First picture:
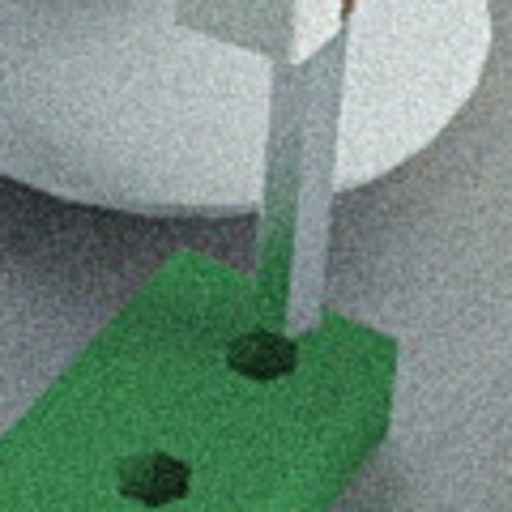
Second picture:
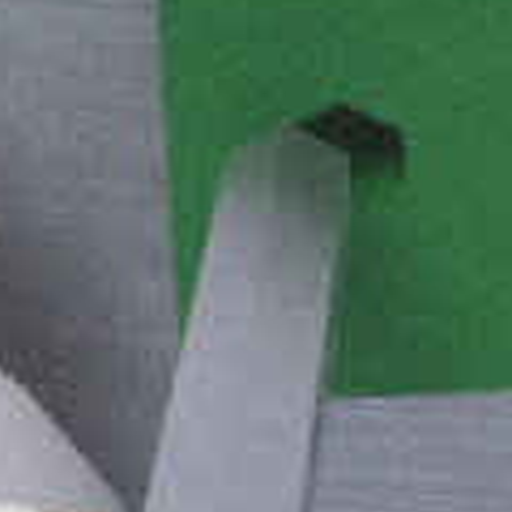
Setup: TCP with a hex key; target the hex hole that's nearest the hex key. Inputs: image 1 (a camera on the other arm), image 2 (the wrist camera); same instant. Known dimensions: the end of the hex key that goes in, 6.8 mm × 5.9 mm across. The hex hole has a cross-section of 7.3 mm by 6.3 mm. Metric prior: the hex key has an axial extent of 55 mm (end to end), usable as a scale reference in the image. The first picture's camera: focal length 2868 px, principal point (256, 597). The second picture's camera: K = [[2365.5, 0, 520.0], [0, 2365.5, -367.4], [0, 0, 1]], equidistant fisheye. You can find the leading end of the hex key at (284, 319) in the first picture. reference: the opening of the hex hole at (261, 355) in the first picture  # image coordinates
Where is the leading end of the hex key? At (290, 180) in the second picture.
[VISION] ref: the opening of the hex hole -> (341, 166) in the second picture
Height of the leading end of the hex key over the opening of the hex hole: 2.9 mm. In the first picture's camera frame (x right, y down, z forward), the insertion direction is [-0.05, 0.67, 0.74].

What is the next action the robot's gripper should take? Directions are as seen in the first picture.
Swing the hex key's back end 5.9° towards the camera, pivoting on its tip. Move the hex key 1.8 mm left and 1.9 mm towards the camera. Then push it straight in.
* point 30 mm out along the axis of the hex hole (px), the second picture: (364, 506)
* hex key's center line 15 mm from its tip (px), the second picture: (260, 346)
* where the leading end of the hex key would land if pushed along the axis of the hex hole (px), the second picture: (290, 155)
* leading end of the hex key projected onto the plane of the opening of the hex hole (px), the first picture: (283, 342)
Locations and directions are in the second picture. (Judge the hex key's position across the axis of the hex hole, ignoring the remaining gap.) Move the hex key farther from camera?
Yes
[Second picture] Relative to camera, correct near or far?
Far
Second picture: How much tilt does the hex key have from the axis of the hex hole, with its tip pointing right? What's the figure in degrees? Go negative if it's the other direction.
5.6
